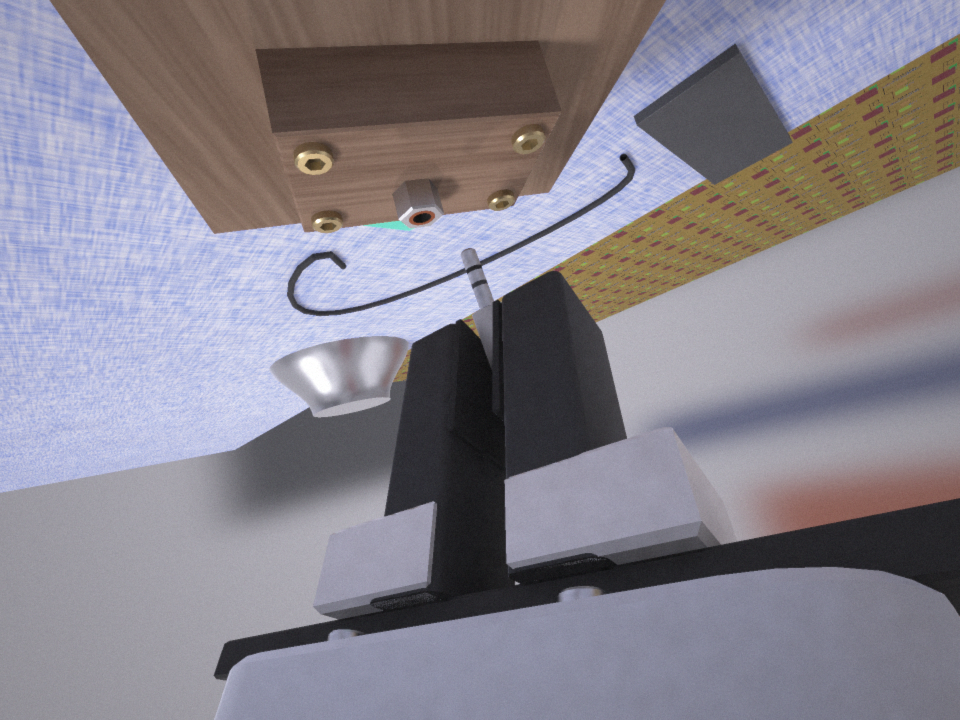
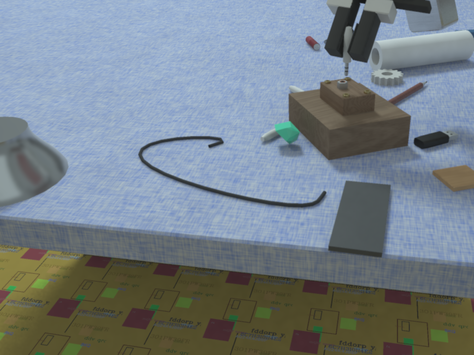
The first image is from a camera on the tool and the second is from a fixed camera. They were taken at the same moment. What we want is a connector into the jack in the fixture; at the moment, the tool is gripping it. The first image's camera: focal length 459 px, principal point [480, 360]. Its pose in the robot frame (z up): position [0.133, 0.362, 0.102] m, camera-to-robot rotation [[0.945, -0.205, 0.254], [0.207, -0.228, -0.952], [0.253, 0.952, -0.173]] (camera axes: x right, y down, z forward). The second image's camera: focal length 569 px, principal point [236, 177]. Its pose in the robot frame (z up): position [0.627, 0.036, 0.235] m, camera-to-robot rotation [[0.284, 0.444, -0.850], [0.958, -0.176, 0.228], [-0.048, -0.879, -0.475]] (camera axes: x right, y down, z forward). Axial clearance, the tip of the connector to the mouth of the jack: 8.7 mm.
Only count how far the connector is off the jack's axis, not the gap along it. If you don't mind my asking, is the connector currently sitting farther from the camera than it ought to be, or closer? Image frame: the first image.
farther

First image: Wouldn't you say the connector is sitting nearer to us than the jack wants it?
No

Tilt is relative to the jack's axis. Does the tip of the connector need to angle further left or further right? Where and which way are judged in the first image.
Further right

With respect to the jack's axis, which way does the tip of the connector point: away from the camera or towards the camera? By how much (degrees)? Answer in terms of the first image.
4° towards

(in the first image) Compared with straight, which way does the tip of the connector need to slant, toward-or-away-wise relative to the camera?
Away from the camera
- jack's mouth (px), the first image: [422, 218]
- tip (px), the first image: [467, 250]
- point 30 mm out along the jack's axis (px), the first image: [455, 350]
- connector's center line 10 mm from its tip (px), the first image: [482, 292]
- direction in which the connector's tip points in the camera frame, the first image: [-0.34, -0.94, 0.11]
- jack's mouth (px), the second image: [342, 81]
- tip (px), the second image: [346, 75]
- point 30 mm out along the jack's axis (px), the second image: [343, 50]
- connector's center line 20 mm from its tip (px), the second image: [347, 55]
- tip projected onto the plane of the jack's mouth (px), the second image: [345, 84]
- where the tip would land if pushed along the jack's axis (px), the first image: [457, 214]

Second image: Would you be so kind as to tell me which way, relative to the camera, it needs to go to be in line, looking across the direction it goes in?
Away from the camera

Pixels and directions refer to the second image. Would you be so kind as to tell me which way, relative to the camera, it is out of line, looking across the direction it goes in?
Toward the camera
